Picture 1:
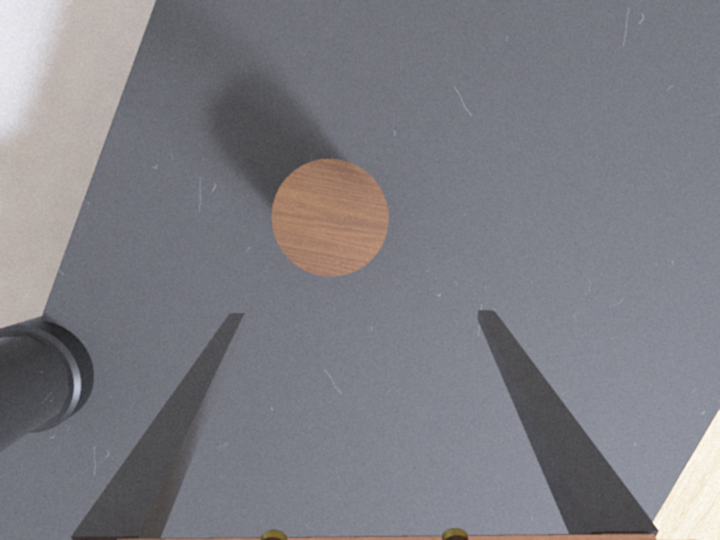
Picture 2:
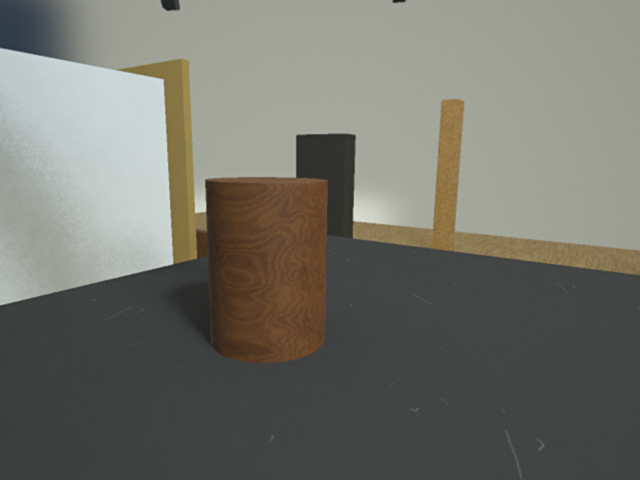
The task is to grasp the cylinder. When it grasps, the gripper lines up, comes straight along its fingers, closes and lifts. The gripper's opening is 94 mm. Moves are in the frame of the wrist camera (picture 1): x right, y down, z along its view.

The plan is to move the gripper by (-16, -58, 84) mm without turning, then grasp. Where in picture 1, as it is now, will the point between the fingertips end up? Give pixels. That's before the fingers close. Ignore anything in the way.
(335, 205)

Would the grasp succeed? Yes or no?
Yes

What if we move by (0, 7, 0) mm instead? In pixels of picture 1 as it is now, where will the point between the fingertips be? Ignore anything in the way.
(361, 331)

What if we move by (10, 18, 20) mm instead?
(384, 349)
